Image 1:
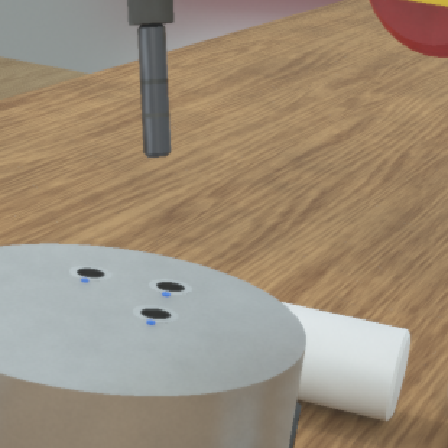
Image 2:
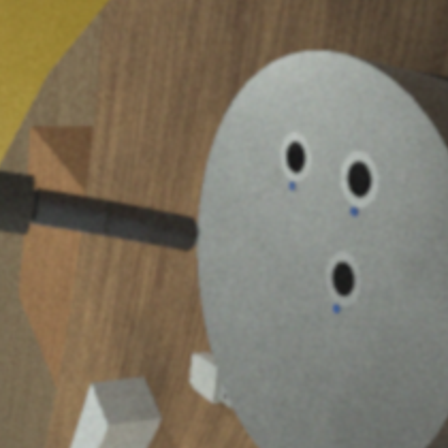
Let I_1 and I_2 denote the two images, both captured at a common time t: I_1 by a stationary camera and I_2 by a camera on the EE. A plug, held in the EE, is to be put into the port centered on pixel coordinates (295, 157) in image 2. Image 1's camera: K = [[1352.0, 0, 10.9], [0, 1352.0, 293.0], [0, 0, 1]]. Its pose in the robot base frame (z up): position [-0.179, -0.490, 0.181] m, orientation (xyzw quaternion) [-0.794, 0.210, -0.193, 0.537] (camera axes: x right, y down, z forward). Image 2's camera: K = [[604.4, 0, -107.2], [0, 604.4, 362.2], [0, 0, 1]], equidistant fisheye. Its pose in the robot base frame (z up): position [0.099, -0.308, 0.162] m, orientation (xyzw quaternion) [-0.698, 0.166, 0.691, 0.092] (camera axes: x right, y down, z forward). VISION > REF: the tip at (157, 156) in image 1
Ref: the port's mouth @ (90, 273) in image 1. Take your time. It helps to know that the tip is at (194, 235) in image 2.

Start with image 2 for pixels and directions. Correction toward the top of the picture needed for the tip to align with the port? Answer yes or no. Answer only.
yes
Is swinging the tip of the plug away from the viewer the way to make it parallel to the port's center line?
yes
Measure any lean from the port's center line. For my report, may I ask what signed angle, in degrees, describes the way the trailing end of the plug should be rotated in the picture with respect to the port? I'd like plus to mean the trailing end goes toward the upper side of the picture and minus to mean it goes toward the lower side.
-11.7°
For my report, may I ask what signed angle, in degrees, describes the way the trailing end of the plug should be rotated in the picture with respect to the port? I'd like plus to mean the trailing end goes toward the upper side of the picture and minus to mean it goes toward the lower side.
-11.7°
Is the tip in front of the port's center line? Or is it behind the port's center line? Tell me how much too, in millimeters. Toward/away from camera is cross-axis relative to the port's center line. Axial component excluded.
12 mm in front
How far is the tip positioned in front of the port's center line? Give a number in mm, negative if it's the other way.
12
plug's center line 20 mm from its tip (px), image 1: (153, 68)
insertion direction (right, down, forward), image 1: [-0.08, 0.93, 0.35]
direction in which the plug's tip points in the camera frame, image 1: [0.06, 0.99, 0.15]
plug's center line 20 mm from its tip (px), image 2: (87, 214)
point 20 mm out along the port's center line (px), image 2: (223, 153)
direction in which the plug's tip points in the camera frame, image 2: [0.99, 0.14, -0.07]
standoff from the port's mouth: 35 mm
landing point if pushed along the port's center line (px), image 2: (333, 232)
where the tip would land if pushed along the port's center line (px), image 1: (139, 299)
